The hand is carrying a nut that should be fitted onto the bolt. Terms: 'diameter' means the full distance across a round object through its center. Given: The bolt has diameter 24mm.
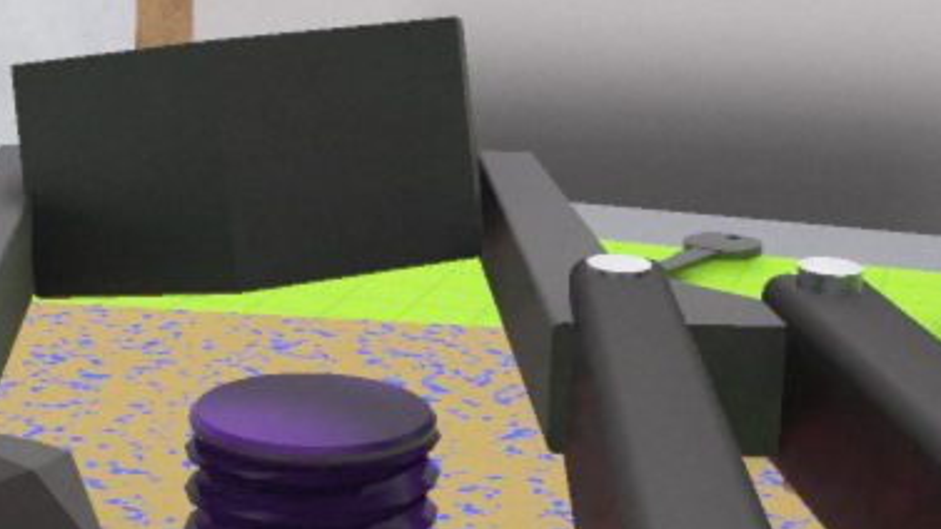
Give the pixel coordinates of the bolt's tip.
(313, 407)
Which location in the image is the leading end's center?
(271, 265)
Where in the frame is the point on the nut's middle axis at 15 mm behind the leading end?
(253, 101)
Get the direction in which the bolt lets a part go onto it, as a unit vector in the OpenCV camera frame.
[-0.01, 0.99, 0.16]
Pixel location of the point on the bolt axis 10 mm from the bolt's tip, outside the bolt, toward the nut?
(315, 303)
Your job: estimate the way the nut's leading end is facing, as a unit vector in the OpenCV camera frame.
[0.11, 0.99, 0.01]
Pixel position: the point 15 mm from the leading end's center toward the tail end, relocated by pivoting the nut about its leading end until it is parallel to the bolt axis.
(273, 102)
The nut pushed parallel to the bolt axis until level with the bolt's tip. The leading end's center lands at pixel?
(268, 416)
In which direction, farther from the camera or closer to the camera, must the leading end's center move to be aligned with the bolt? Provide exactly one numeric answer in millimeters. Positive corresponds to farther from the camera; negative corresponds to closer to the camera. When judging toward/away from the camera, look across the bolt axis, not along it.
2.8
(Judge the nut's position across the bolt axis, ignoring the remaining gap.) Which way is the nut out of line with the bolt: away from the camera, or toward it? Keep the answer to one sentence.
It is out of line toward the camera.
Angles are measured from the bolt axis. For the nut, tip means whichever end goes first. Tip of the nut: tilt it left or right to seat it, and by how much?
Left by 7°
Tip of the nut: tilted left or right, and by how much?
Right by 7°
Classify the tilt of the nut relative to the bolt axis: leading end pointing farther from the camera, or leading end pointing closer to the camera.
closer
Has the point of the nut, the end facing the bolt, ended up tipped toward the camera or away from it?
Toward the camera
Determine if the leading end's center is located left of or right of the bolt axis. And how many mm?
4.1 mm left
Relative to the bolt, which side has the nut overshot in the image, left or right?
Left
